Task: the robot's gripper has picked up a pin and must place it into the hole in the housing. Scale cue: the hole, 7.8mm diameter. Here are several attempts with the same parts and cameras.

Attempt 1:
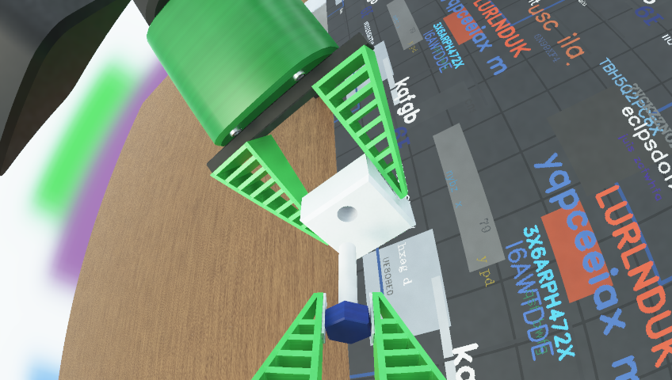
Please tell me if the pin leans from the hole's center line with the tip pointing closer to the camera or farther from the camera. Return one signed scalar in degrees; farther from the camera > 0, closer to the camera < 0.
1
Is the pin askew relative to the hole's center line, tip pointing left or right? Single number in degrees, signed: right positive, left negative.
2
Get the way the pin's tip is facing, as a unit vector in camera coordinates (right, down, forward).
[0.02, -0.57, 0.82]

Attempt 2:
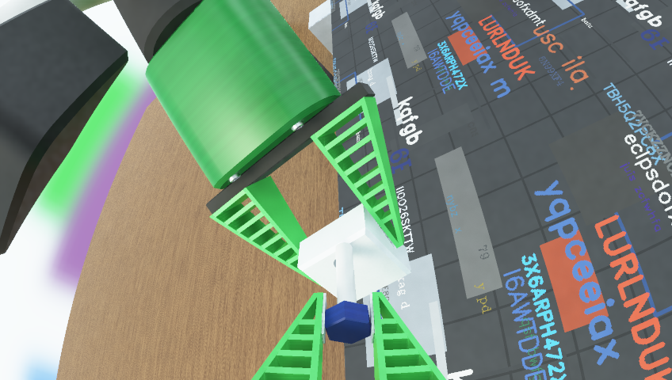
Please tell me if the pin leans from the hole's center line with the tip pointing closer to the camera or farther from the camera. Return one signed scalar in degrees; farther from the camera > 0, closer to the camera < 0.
0
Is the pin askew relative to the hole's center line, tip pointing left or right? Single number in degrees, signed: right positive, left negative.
-1
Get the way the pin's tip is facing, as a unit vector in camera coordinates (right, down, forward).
[-0.02, -0.56, 0.83]

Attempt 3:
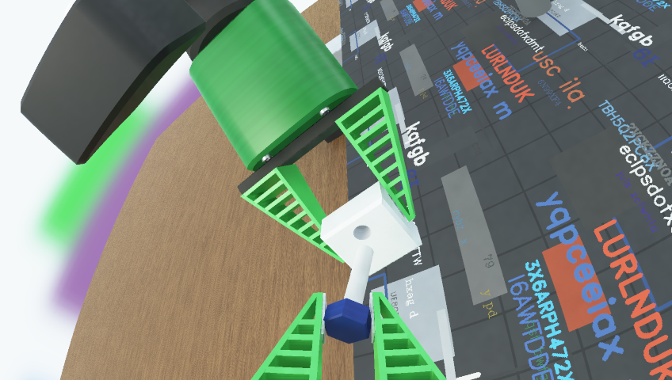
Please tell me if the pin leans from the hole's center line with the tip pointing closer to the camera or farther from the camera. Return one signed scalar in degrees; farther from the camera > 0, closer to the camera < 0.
-2
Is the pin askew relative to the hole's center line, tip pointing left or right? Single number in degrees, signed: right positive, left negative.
12
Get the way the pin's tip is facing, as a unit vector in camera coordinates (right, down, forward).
[0.22, -0.51, 0.83]

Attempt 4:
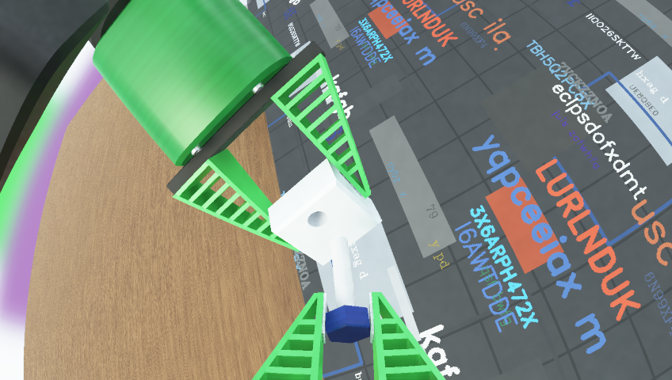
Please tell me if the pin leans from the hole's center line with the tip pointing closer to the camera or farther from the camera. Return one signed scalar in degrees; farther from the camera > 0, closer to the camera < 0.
-5
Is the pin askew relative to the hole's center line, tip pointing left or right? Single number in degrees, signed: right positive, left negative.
10
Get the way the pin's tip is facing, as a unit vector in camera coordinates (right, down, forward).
[-0.08, -0.68, 0.72]

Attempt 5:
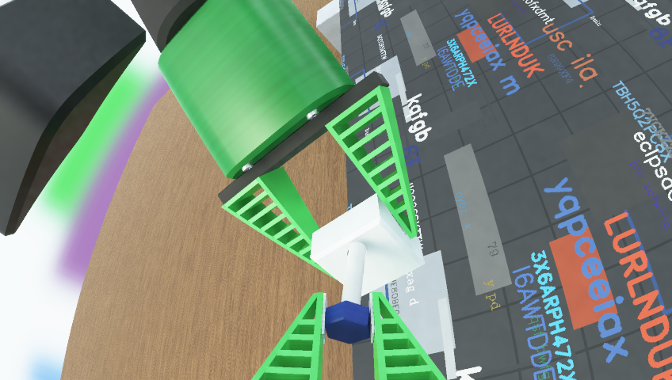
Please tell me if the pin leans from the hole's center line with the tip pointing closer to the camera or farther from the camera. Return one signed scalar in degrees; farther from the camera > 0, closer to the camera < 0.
0
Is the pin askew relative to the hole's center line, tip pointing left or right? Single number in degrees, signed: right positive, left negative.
6
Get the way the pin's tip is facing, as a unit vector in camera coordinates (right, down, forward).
[0.13, -0.57, 0.81]

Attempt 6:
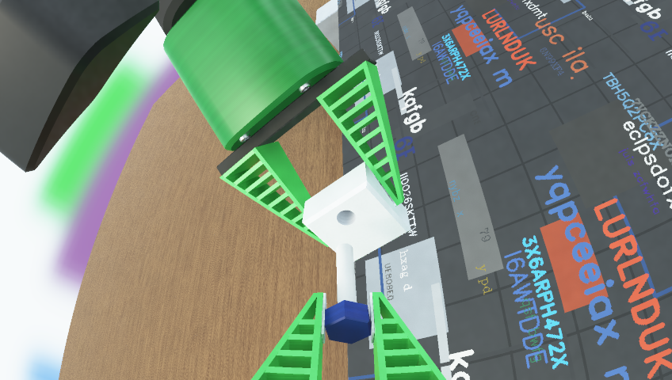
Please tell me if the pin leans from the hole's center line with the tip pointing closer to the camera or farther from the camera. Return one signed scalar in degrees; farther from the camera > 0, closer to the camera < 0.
1
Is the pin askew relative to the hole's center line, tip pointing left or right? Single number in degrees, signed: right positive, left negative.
-2
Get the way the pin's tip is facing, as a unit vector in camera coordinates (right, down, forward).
[-0.01, -0.55, 0.84]

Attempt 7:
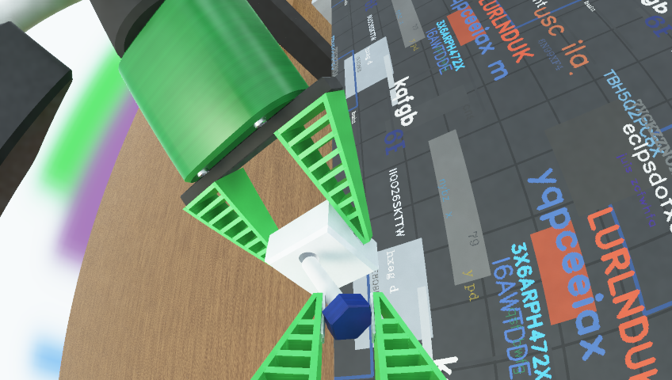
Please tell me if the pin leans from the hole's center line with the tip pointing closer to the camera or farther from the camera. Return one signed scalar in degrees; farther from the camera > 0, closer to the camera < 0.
20
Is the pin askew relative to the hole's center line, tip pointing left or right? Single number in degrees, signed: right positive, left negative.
-23
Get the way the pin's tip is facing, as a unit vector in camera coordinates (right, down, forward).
[-0.40, -0.32, 0.86]

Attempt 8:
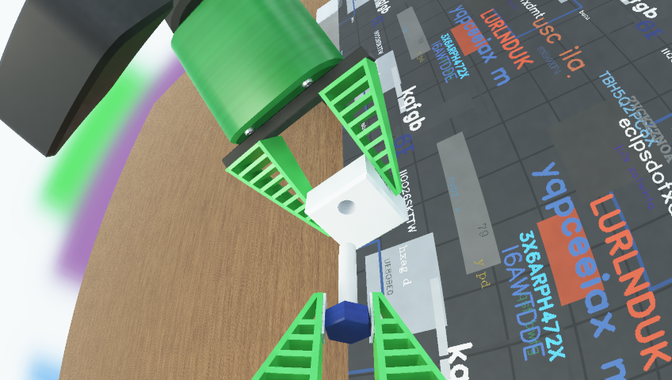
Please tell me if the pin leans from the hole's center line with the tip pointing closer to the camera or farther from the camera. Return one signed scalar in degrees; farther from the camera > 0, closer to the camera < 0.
0
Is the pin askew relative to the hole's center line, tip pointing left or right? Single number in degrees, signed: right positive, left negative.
0
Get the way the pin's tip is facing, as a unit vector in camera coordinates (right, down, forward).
[0.02, -0.57, 0.82]
